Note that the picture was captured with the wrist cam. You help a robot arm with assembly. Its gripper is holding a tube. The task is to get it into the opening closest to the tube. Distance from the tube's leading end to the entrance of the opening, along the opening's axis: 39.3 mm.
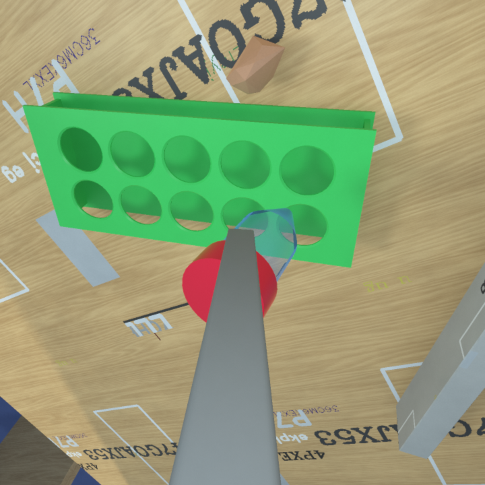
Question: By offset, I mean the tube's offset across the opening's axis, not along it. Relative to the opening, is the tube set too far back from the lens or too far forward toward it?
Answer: Too far back from the lens, 3.3 mm.
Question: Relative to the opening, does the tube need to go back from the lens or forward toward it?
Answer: Forward toward the lens, 3.3 mm.
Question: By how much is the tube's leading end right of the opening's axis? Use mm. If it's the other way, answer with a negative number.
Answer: -4.0
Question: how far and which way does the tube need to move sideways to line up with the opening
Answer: 4.0 mm right
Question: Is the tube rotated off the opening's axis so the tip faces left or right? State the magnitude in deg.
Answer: 11 degrees right
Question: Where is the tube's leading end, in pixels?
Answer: [285, 214]
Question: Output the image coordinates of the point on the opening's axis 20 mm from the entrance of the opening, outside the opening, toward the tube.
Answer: [302, 190]
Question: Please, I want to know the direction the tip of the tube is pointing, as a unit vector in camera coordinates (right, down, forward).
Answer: [0.43, -0.48, 0.77]
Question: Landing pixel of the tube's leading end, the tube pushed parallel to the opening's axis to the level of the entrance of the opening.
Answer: [297, 176]
